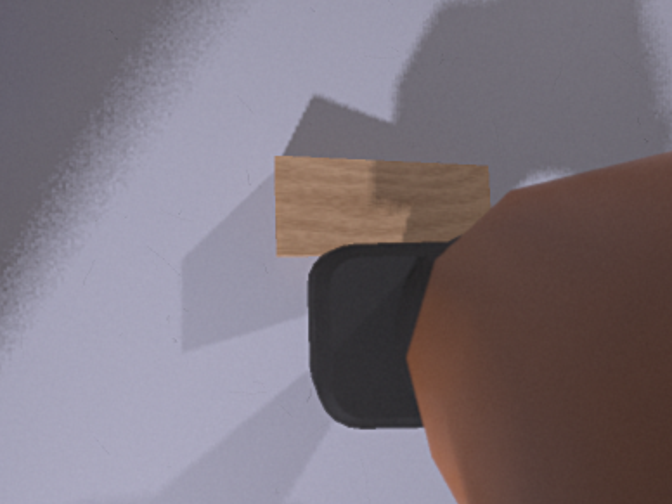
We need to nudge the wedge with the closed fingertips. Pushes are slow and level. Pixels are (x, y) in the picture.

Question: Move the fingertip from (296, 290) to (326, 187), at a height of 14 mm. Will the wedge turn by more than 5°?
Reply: Yes
